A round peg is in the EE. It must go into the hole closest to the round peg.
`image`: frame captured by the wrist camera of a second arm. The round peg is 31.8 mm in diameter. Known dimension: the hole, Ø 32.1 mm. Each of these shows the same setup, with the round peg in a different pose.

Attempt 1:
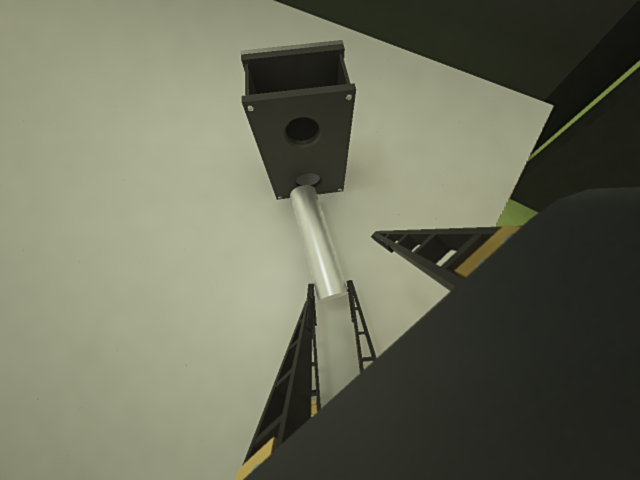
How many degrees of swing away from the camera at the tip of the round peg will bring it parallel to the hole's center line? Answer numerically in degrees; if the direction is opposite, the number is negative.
0
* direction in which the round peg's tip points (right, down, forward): [-0.27, -0.89, 0.37]
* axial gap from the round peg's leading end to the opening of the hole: 14 mm

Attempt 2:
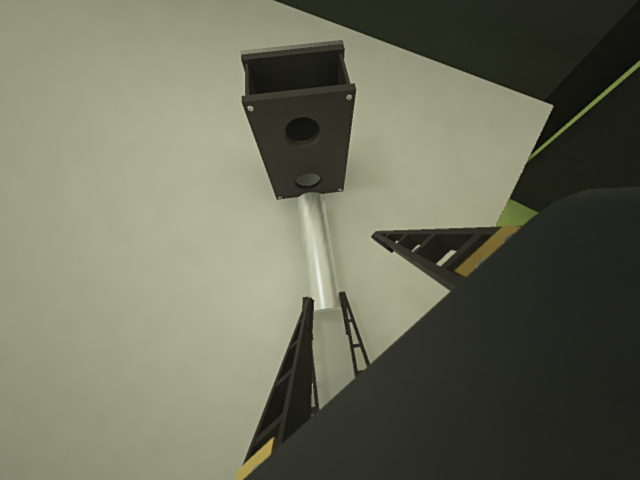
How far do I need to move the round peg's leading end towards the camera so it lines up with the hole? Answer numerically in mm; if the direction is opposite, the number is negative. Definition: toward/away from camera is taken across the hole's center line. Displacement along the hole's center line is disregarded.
0
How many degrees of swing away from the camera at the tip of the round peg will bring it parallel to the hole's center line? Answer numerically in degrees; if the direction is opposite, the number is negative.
0
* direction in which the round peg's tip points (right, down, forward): [-0.13, -0.92, 0.38]
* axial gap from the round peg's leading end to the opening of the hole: 25 mm

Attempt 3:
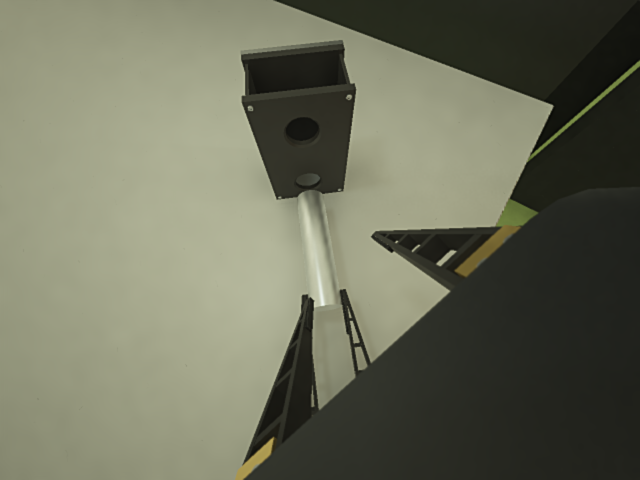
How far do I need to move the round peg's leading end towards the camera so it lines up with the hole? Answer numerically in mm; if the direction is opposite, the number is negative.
-2
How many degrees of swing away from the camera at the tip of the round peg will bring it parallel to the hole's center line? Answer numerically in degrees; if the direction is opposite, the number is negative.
-4
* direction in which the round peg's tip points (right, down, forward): [-0.13, -0.89, 0.43]
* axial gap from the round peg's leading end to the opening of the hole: 24 mm

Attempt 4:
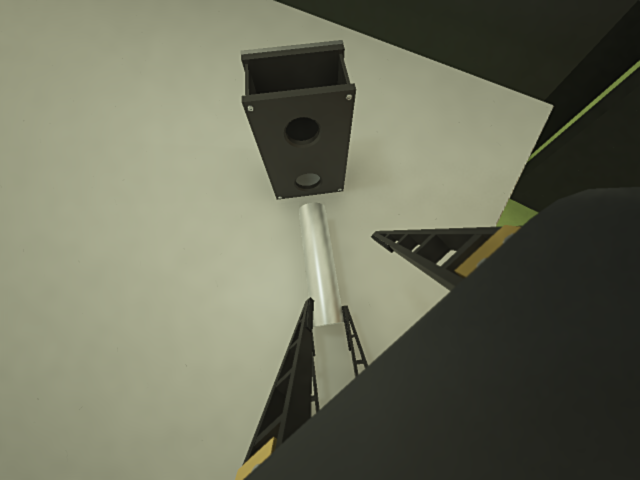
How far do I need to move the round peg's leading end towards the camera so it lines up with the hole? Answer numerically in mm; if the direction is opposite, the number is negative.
0
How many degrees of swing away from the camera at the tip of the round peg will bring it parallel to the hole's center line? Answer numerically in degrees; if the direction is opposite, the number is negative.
0
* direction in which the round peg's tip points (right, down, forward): [-0.13, -0.92, 0.37]
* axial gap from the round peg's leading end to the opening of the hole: 39 mm

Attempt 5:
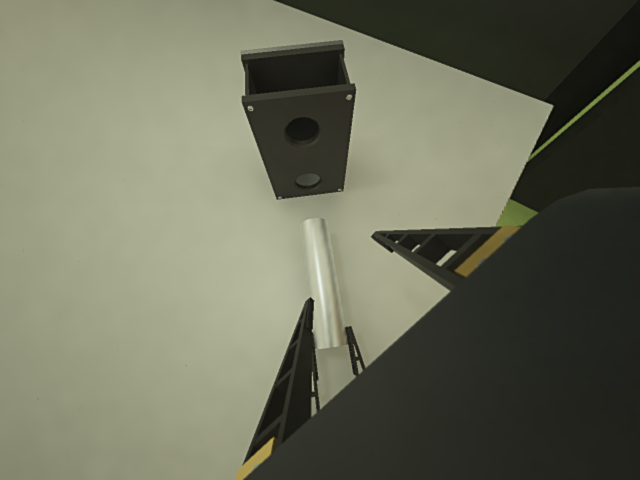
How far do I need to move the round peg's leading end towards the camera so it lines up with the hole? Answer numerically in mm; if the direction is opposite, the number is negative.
0
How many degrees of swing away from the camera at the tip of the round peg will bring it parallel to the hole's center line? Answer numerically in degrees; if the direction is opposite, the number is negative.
0
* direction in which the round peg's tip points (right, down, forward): [-0.14, -0.92, 0.37]
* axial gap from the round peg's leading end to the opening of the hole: 58 mm

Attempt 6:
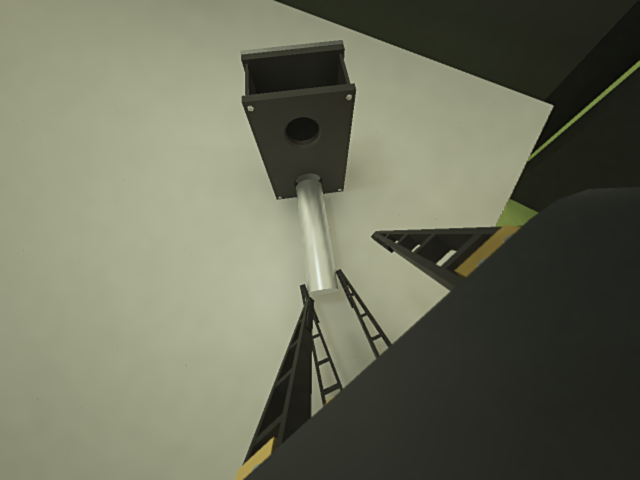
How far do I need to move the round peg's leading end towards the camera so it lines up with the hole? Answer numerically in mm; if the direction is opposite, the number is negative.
0
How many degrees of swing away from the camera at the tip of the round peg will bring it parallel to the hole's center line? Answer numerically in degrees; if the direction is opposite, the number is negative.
0
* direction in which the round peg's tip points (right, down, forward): [-0.13, -0.92, 0.37]
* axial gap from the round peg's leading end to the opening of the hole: 7 mm

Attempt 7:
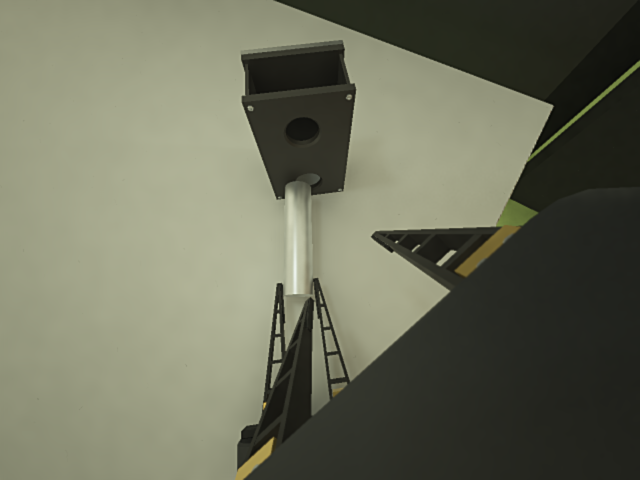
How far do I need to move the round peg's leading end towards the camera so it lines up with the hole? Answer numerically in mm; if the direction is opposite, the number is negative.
-1
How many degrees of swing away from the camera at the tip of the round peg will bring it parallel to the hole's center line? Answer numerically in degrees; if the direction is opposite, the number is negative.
+3
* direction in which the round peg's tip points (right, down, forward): [-0.03, -0.94, 0.33]
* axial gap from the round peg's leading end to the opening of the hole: 7 mm

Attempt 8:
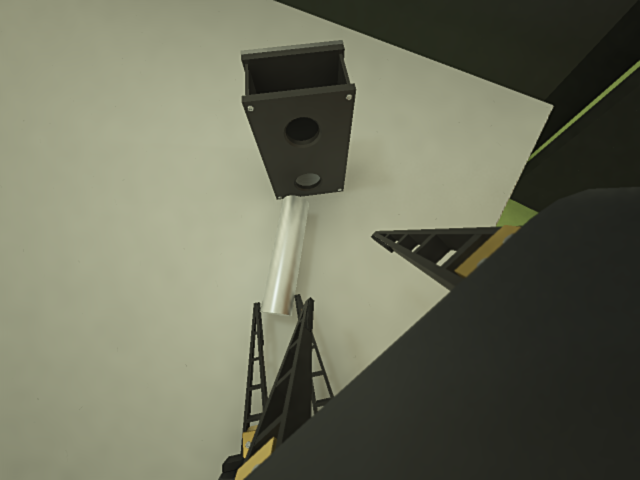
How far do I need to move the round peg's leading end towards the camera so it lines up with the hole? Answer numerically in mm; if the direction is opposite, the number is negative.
+1
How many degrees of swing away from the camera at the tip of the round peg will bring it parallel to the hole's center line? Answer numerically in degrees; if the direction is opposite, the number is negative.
+1
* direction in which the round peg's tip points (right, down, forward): [0.12, -0.92, 0.37]
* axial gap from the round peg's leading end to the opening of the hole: 26 mm
